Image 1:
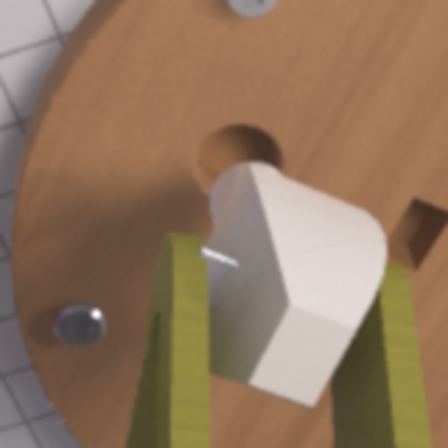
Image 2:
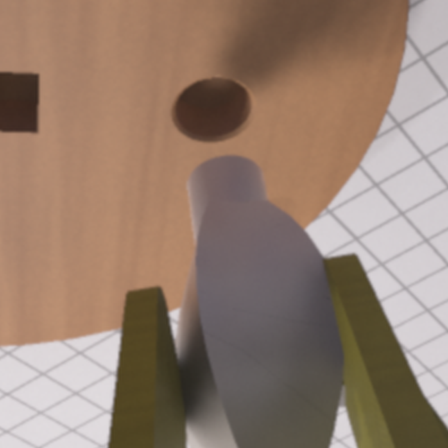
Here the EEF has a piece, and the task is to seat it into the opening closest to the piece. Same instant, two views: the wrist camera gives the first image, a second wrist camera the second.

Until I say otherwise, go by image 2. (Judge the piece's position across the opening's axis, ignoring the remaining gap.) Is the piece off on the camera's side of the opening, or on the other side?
the other side
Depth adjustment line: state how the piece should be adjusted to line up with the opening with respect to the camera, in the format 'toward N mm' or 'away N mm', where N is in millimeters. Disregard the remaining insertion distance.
toward 1.6 mm
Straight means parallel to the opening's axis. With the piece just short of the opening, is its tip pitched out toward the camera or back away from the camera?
Out toward the camera
